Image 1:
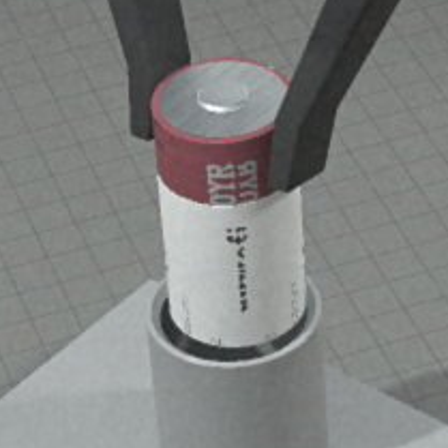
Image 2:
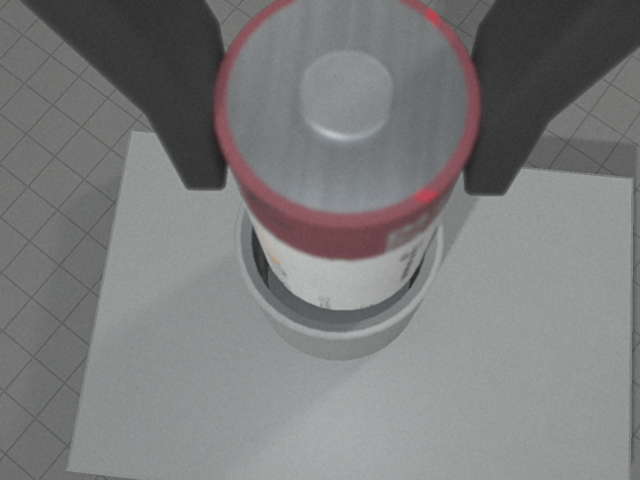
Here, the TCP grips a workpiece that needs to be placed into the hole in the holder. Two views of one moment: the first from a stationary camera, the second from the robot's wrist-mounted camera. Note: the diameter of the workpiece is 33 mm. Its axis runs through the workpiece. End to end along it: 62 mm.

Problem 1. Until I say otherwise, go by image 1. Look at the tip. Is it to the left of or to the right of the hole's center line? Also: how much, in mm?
right, 1.2 mm
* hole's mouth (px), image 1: (233, 307)
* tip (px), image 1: (237, 303)
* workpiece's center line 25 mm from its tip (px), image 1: (231, 222)
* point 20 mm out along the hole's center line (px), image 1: (228, 243)
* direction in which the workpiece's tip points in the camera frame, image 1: [0.07, 0.79, 0.61]
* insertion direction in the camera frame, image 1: [0.07, 0.79, 0.61]
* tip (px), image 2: (343, 229)
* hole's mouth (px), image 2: (338, 233)
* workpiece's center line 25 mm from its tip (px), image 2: (344, 190)
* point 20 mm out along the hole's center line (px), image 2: (338, 204)
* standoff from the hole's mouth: 1.3 mm
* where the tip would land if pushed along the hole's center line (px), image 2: (343, 231)
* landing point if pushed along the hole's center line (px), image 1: (238, 307)
